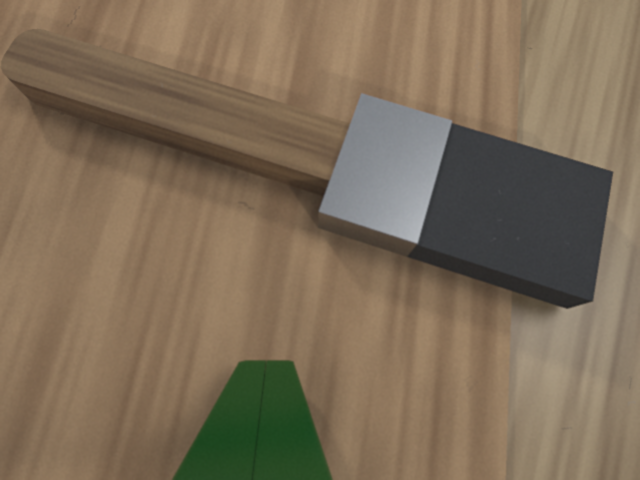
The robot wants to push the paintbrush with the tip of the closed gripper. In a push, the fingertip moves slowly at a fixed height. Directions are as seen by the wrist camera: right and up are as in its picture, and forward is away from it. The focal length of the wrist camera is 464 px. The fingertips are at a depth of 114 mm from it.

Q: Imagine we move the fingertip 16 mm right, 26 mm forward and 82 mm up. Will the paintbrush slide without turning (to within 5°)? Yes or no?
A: No
